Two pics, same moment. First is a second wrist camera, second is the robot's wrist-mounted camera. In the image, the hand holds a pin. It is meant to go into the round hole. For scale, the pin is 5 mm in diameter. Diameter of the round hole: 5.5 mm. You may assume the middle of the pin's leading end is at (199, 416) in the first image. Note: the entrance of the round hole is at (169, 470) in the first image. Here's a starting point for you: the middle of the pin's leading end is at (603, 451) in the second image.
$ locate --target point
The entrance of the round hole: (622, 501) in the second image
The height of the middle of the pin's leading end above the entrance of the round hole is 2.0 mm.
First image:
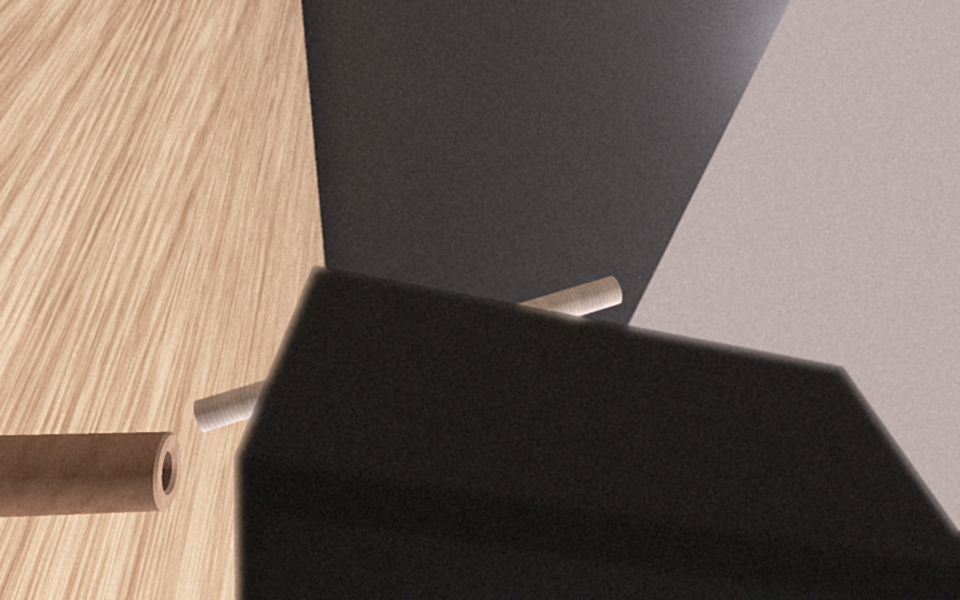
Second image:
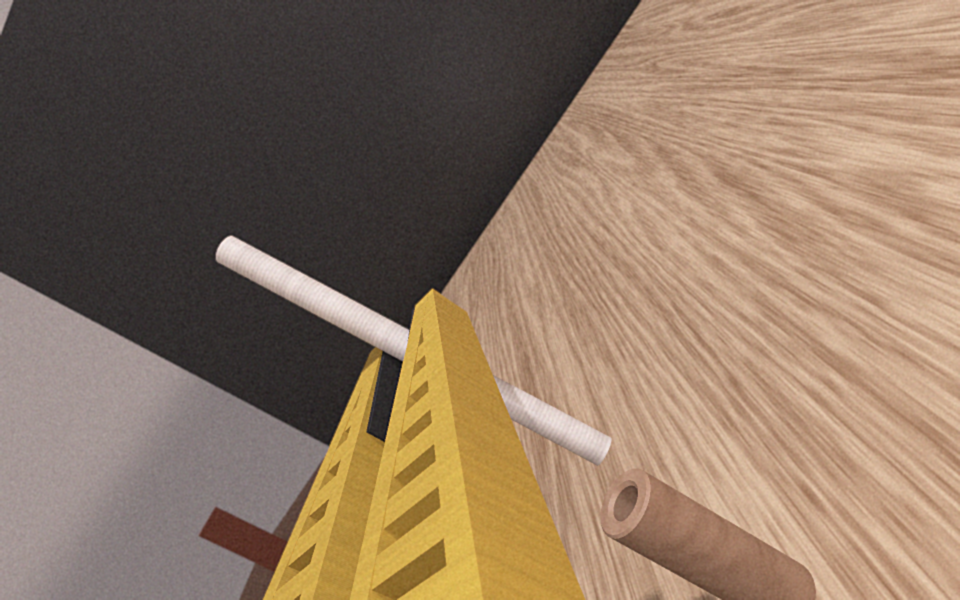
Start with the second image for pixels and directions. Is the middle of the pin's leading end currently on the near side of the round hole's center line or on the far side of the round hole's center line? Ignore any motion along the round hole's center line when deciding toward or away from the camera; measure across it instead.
Far side
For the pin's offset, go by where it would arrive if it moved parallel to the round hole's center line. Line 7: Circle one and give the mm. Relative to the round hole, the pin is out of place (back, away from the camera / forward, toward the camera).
Back, away from the camera, 8 mm
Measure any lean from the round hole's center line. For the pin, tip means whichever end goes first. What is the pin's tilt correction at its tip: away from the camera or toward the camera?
The tip needs 17° away from the camera.
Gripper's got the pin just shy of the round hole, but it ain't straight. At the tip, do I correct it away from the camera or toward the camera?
Away
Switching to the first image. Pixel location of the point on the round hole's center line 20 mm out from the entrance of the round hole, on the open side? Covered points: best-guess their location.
(315, 466)
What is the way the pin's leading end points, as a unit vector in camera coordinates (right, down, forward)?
[-0.94, 0.28, -0.19]
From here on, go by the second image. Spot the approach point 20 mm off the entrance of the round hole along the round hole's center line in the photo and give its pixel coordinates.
(510, 437)
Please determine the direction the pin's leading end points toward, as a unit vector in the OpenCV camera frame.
[0.88, 0.46, -0.08]
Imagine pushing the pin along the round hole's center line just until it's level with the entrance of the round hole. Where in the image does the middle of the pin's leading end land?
(613, 457)
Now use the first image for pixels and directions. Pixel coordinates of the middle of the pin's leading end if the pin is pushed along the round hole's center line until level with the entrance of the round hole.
(185, 416)
